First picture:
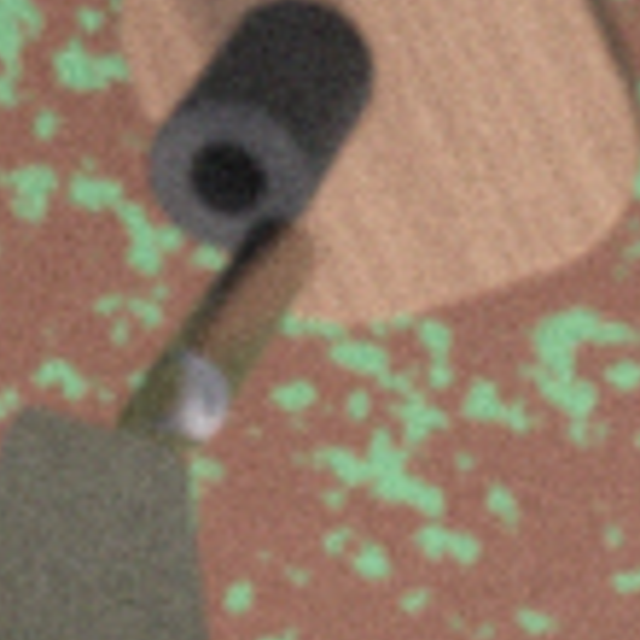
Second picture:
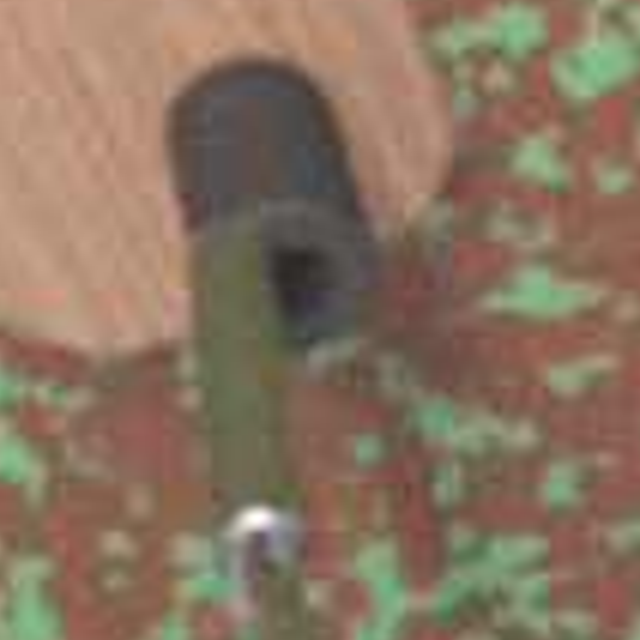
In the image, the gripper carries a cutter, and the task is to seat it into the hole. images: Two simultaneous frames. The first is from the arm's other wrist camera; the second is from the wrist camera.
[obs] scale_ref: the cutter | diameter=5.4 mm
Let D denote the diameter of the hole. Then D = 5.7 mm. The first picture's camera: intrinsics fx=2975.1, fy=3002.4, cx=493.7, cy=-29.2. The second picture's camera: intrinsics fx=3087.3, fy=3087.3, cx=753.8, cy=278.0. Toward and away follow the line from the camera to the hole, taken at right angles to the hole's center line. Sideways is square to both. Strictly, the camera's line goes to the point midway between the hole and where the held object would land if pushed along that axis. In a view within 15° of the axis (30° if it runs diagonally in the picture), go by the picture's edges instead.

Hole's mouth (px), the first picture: (227, 178)
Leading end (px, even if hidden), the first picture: (280, 251)
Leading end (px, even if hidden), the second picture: (227, 248)
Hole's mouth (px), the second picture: (289, 284)
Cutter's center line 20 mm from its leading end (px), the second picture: (254, 476)
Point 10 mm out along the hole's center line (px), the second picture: (313, 375)
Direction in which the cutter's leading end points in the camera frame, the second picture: [-0.20, -0.65, 0.73]
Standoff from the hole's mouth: 1.8 mm
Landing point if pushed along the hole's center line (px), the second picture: (224, 232)
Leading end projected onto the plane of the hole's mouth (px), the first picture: (287, 239)
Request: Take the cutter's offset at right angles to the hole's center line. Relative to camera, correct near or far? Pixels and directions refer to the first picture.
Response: Near
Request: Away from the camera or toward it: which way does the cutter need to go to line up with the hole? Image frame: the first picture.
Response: toward
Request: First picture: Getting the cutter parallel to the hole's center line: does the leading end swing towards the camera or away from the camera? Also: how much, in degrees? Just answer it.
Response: 8 deg towards
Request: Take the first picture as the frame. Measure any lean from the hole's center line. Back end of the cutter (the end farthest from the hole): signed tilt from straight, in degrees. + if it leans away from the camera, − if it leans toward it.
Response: -8°
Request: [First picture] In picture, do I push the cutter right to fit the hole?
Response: No
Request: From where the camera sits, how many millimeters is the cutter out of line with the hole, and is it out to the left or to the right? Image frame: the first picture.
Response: 5.7 mm, to the right
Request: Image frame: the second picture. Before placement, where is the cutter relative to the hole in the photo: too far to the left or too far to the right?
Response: It's too far to the left.
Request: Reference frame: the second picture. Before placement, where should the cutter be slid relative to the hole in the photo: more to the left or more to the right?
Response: It should be slid more to the right.
